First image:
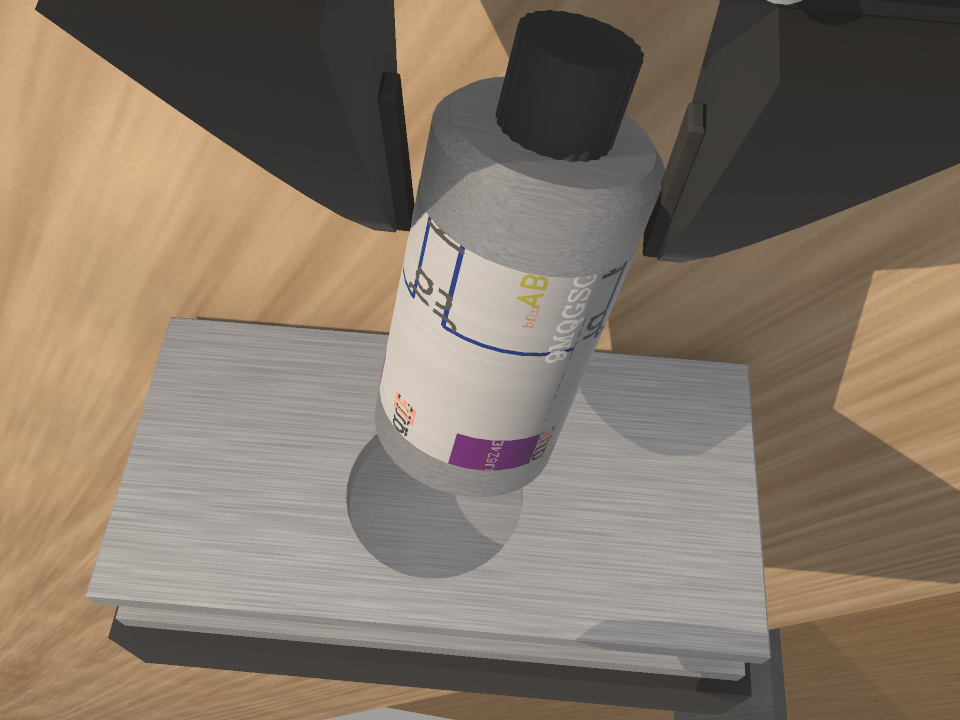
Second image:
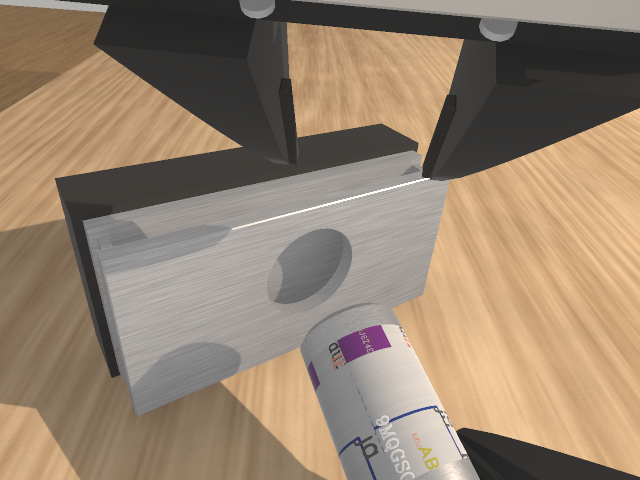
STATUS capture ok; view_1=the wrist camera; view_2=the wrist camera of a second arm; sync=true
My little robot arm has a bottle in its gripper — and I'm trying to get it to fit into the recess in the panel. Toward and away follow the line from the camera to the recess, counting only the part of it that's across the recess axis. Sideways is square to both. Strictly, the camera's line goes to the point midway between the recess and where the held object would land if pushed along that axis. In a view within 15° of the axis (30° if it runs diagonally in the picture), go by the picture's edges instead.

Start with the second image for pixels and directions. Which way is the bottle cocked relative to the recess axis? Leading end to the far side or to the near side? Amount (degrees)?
9° to the near side

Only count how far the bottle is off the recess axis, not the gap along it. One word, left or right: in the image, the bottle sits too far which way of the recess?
left

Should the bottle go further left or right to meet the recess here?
right

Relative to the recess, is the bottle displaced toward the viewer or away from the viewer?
Toward the viewer
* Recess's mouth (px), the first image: (435, 491)
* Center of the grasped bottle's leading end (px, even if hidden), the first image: (462, 431)
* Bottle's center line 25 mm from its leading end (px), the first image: (494, 325)
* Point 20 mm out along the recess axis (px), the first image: (432, 450)
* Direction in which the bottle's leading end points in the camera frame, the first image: [-0.21, 0.71, 0.67]
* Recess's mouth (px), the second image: (311, 272)
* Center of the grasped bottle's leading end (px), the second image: (345, 327)
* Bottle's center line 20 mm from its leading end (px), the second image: (371, 387)
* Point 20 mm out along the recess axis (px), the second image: (343, 305)
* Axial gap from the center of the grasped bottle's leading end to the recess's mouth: 29.2 mm
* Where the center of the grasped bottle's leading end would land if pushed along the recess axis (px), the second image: (298, 276)
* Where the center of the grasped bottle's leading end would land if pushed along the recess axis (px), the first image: (462, 494)

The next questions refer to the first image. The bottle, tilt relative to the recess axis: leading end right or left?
Left
